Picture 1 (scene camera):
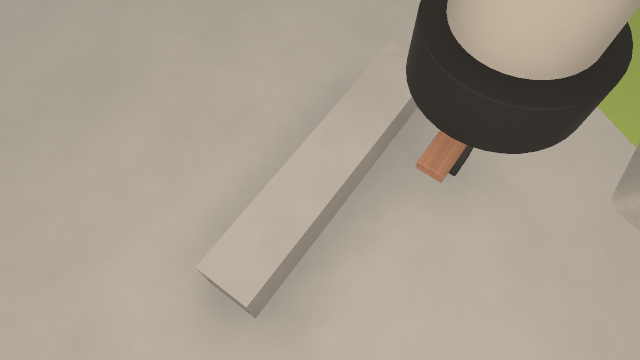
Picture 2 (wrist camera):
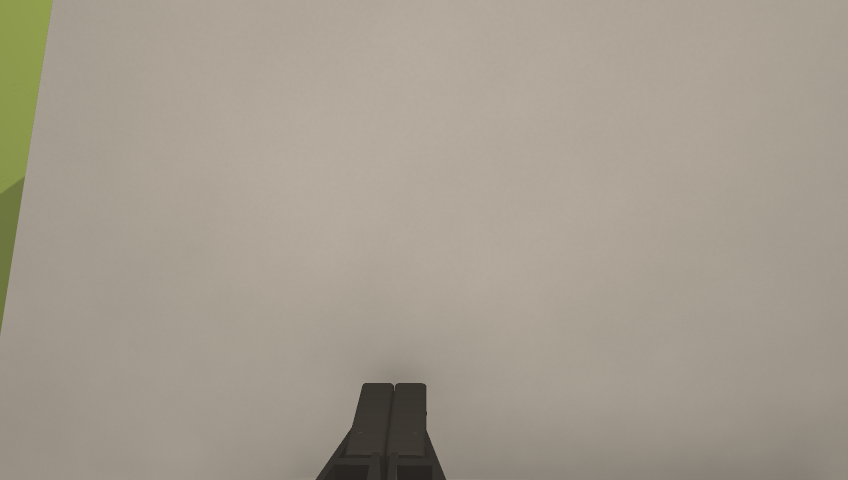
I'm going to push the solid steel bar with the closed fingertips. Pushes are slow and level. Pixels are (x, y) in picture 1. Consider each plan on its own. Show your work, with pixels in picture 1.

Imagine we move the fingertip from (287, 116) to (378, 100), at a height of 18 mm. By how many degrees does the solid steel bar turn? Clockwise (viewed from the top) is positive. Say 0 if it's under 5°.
Center of mass: (328, 168)
Looking along the push, its line passes 41 mm left of the center of mass.
Pushing on the left turns it clockwise.
Answer: 12

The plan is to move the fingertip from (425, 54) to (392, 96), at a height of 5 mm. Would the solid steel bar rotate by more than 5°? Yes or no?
Center of mass: (328, 168)
The line of the push goes through the center of mass.
That leaves almost no lever to turn it.
Answer: No
